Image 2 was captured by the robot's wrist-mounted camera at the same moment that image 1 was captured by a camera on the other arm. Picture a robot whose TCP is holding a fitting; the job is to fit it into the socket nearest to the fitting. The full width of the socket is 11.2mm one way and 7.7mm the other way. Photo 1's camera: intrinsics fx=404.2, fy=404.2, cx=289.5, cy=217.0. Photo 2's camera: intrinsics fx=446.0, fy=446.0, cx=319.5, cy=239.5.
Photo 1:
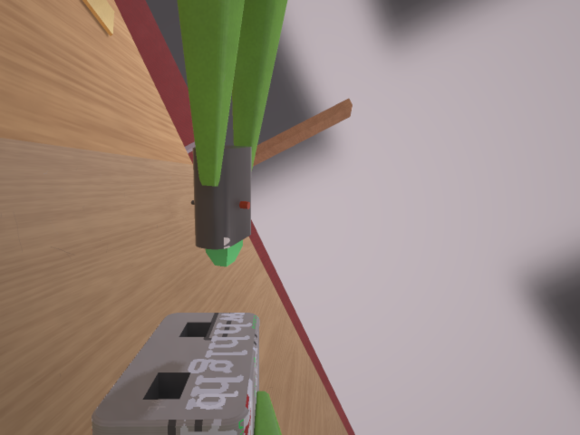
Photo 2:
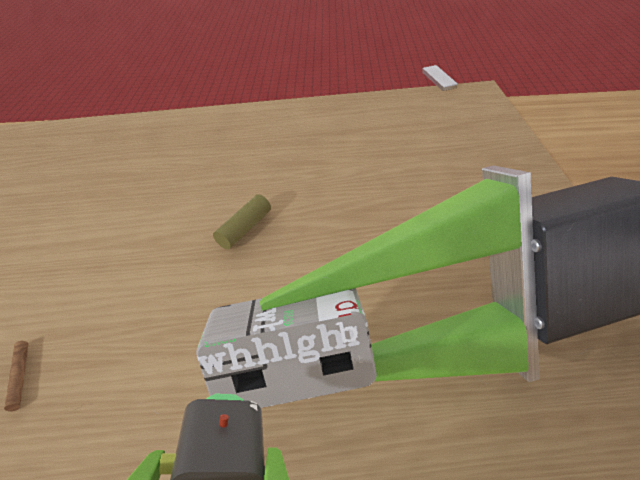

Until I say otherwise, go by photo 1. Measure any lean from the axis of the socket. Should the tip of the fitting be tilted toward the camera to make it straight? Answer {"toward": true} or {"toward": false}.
{"toward": true}

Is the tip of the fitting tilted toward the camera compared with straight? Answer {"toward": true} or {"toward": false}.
{"toward": false}

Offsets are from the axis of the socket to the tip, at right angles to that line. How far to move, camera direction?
2.4 mm toward the camera.

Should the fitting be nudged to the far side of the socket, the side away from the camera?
No

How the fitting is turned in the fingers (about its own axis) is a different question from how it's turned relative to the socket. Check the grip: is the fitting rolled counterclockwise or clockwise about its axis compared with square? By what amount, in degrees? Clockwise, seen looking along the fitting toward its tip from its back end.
clockwise, 8 deg

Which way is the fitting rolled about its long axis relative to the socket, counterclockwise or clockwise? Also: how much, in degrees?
clockwise, 20 deg

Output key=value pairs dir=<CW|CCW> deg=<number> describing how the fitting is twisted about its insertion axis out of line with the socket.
dir=CW deg=20

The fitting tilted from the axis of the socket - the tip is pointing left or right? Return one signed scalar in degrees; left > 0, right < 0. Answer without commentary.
0
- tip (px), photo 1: [224, 263]
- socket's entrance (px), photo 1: [196, 329]
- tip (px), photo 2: [224, 399]
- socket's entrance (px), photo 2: [248, 381]
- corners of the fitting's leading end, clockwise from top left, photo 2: [215, 393], [234, 394], [233, 405], [214, 404]
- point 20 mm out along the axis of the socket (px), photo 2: [243, 420]
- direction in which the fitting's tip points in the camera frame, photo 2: [-0.16, -0.27, 0.95]
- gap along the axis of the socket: 19.4 mm
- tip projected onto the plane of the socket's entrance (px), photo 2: [232, 363]
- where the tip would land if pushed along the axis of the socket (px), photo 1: [225, 324]
